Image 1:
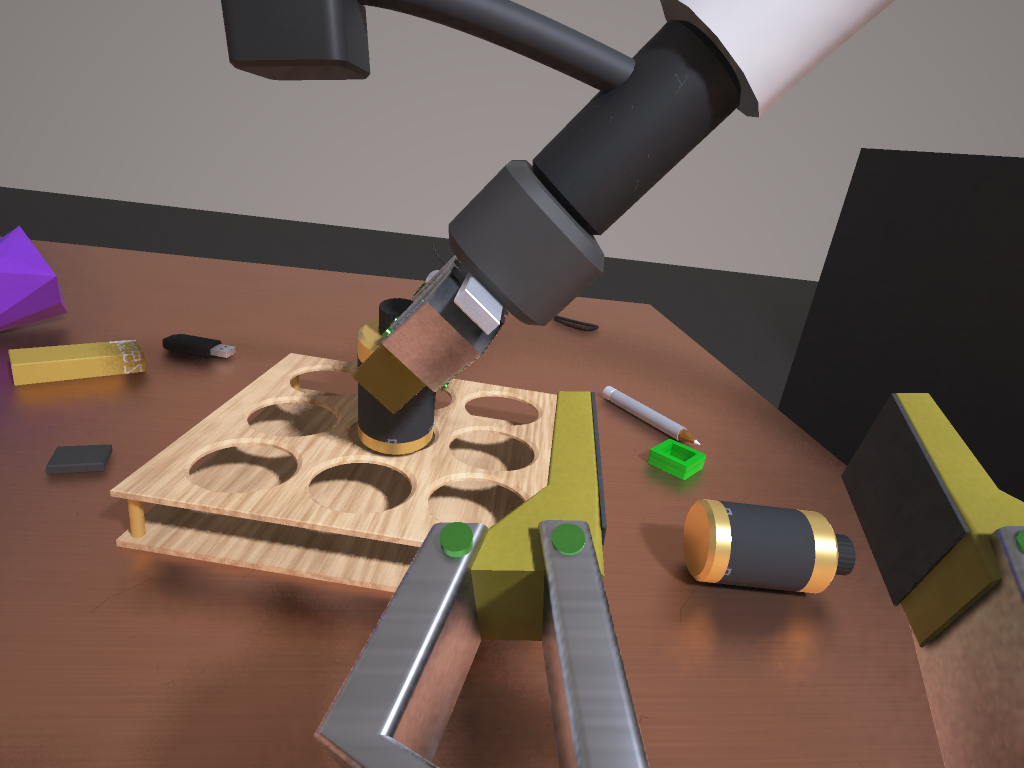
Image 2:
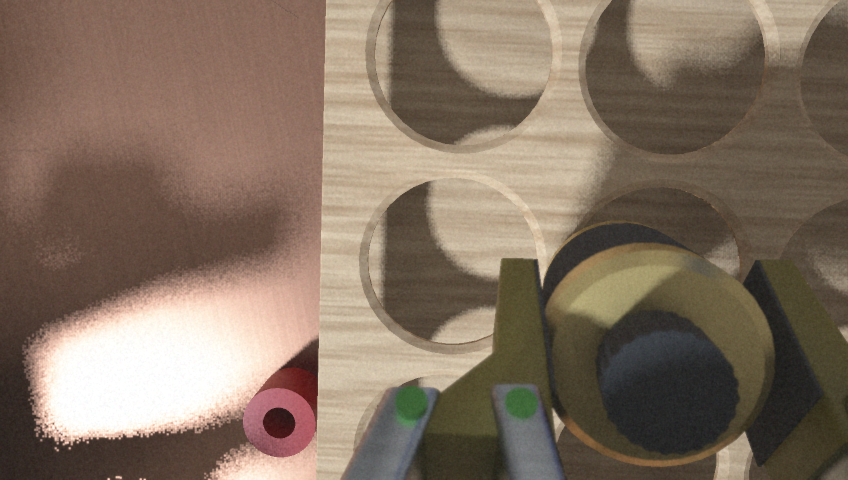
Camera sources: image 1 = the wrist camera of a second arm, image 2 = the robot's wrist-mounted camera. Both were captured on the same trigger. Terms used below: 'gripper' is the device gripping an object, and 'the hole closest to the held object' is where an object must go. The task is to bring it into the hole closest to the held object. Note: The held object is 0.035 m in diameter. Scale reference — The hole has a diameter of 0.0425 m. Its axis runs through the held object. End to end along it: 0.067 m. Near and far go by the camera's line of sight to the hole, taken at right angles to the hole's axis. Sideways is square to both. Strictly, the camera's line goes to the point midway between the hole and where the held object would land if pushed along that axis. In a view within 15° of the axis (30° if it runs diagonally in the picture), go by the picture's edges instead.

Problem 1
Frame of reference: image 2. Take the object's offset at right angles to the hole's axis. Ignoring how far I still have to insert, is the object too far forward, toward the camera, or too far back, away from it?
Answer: It's too far forward.
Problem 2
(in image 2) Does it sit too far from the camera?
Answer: No.
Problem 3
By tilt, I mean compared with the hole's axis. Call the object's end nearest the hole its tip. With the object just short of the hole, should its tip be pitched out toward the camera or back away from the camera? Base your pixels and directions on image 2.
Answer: Out toward the camera
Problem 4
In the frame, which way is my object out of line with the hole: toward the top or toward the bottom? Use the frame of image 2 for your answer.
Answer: bottom
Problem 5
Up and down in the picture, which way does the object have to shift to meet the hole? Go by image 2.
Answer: Up
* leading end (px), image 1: (395, 434)
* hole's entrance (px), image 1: (392, 431)
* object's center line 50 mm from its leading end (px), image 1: (398, 342)
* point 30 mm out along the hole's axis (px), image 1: (396, 375)
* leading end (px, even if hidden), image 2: (616, 292)
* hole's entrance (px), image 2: (657, 274)
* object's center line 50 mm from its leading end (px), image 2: (648, 354)
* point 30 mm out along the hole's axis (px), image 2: (709, 301)
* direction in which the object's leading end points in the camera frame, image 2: [0.20, -0.14, 0.97]
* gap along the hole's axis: 3.8 mm
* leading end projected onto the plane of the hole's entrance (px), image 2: (611, 288)
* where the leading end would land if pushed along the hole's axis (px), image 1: (395, 441)
